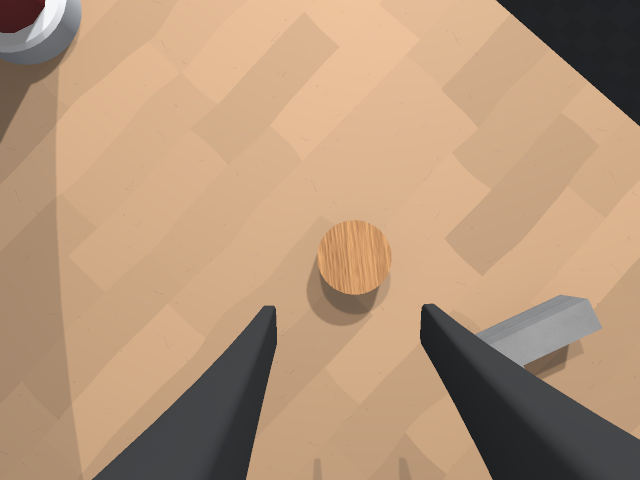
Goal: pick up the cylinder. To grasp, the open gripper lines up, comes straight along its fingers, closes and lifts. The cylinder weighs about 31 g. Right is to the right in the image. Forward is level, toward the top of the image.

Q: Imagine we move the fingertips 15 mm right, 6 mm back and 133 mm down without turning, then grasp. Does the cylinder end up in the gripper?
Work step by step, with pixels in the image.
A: Open fingertips: (318, 298) and (389, 297)
Their height above the table: 12 mm
Way in: clear.
The fingers overlap it by 8 mm from their tips.
They only catch its edge, so the first finger pushes it aside.
Answer: No.
